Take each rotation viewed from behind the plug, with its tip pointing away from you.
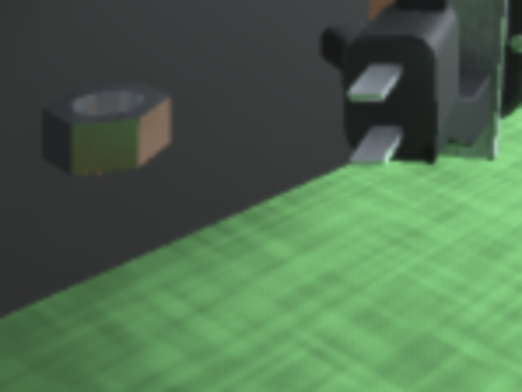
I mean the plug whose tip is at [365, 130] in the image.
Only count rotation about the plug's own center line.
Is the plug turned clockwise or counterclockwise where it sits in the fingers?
Clockwise
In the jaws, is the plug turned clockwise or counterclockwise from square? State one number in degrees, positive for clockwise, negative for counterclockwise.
5.1
